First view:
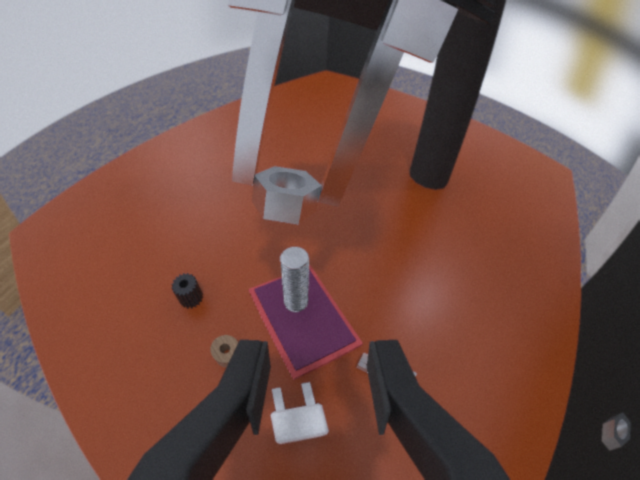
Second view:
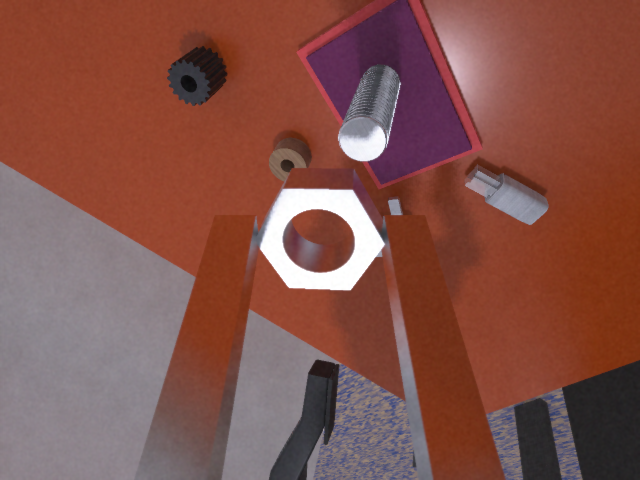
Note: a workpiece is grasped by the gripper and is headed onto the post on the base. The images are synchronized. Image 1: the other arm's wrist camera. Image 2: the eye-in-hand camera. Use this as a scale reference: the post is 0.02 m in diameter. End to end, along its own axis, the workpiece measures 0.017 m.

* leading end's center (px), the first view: [283, 206]
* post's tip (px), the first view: [294, 256]
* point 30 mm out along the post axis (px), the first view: [294, 225]
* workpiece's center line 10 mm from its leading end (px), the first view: [286, 191]
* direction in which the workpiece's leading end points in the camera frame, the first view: [-0.19, 0.80, 0.57]
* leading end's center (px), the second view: [323, 216]
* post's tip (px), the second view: [362, 140]
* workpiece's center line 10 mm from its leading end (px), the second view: [320, 230]
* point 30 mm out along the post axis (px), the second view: [349, 181]
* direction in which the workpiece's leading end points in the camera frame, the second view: [0.09, -0.48, 0.87]
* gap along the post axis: 47.2 mm
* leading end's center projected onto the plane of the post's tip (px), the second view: [348, 145]
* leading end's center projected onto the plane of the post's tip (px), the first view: [286, 259]

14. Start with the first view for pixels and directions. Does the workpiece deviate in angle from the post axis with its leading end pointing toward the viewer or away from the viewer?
toward

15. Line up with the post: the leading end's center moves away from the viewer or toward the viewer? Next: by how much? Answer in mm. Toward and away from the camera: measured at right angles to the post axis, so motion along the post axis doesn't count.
1.9 mm away
